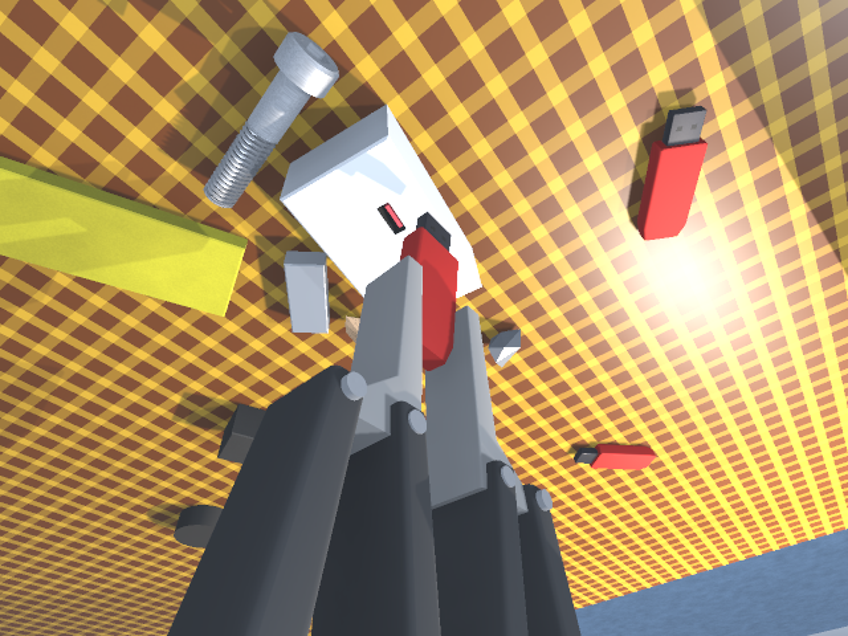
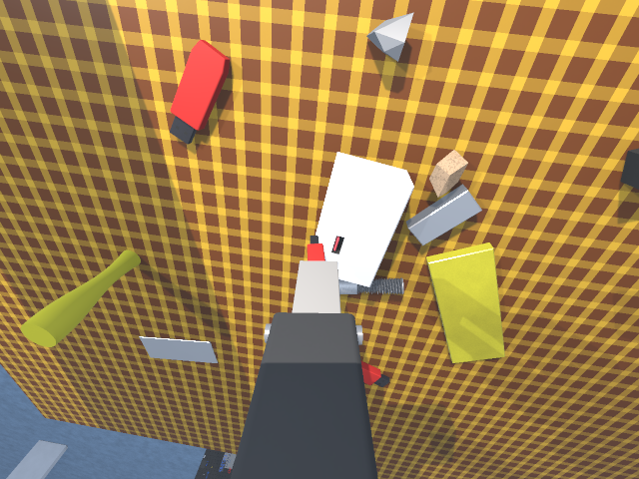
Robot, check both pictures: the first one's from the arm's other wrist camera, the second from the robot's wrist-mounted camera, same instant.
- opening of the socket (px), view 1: [391, 218]
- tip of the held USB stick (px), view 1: [434, 226]
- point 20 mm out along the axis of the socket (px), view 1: [393, 251]
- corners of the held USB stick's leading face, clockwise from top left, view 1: [417, 217], [427, 210], [451, 234], [441, 241]
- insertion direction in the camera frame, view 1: [-0.07, -0.67, 0.74]
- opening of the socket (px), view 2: [337, 245]
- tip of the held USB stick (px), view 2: [314, 244]
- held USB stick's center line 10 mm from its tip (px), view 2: [315, 255]
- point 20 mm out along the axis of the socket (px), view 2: [335, 265]
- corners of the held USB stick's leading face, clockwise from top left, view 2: [309, 235], [318, 235], [318, 253], [310, 253]
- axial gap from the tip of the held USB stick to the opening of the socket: 11 mm
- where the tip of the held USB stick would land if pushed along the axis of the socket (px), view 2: [316, 234]
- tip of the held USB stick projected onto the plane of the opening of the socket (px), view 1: [431, 208]
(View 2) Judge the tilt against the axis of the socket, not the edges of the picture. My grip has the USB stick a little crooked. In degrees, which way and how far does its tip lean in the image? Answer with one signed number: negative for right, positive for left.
11°
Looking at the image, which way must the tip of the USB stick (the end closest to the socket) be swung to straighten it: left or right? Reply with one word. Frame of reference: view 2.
right
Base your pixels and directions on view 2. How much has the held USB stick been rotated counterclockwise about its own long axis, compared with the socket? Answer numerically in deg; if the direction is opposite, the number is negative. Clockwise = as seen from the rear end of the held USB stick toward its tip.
13
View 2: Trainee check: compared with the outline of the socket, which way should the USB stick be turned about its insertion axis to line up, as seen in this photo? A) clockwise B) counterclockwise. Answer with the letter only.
A
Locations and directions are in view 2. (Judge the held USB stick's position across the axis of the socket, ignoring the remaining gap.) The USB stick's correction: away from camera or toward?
Away from the camera.
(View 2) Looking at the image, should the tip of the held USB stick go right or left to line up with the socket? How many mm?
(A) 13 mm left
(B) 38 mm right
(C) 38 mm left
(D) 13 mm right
D
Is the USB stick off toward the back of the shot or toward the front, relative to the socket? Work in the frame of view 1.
Toward the front
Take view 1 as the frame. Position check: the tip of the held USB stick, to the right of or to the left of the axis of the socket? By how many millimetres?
14 mm right
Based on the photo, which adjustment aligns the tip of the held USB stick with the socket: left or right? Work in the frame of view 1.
left
